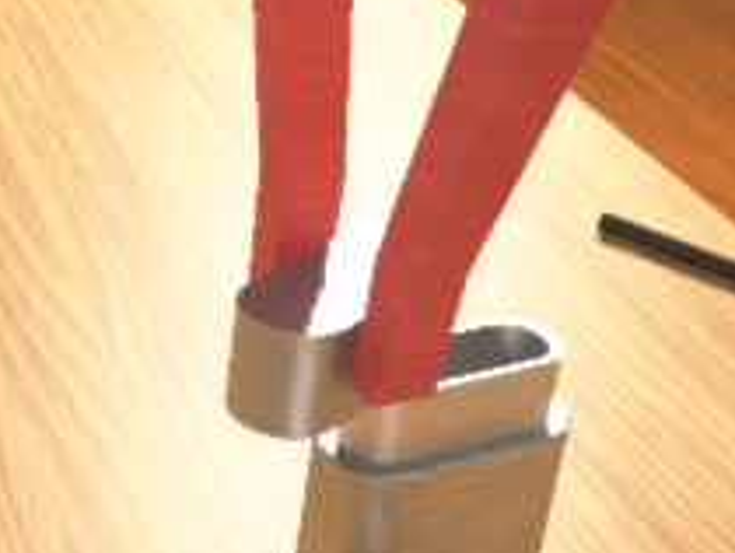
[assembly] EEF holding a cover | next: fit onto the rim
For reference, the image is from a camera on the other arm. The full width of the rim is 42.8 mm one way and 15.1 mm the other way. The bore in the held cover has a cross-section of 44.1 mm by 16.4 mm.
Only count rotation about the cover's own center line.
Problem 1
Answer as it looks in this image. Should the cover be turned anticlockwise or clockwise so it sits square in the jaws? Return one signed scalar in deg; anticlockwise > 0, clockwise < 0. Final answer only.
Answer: -22
